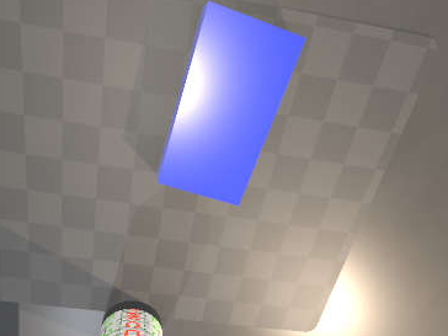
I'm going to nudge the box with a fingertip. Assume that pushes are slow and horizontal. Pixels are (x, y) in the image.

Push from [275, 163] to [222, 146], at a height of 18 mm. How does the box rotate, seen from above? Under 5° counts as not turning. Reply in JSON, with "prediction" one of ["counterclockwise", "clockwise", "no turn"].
{"prediction": "clockwise"}
